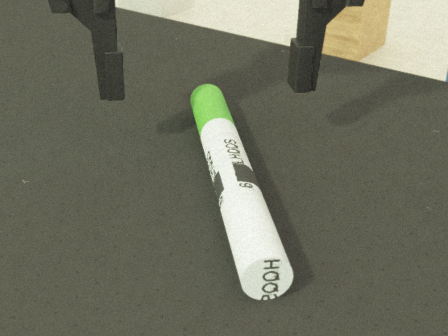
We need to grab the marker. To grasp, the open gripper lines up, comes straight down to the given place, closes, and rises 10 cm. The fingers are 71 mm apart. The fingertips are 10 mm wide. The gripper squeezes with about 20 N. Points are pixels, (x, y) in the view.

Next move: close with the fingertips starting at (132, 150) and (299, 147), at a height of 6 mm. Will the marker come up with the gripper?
Yes.
